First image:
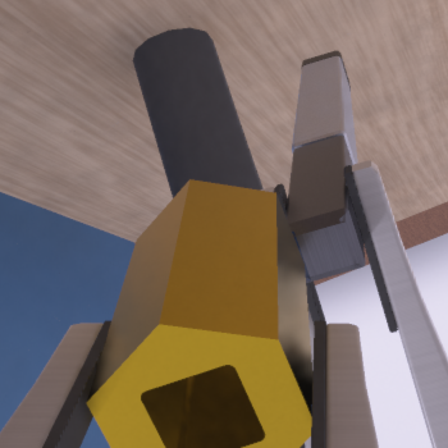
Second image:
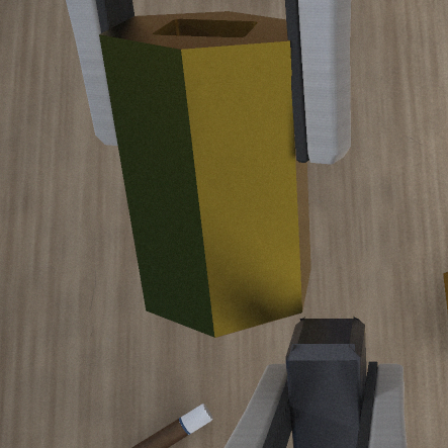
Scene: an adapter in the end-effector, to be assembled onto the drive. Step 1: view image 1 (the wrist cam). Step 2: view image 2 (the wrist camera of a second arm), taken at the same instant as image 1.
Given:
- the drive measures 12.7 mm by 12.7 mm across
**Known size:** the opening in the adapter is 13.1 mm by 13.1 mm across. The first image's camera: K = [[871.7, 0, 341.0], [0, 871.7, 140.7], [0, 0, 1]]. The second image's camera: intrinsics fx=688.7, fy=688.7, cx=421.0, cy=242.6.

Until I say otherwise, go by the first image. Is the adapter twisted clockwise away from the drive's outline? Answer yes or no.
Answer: No
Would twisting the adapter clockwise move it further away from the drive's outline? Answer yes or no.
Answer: No
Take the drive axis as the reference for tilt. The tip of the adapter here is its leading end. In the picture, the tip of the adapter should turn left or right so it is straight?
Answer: right
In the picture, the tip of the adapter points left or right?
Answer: left
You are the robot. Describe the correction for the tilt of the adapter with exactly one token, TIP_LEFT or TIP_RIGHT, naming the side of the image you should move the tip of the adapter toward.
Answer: TIP_RIGHT
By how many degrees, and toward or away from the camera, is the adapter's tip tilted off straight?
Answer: 3 degrees, toward the camera.
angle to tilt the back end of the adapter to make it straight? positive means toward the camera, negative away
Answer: +3°
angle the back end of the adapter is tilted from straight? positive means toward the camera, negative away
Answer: -3°
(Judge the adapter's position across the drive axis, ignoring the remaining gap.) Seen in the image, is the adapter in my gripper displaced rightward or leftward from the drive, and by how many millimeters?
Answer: Leftward, 18.8 mm
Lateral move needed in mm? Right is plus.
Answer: 18.8 mm
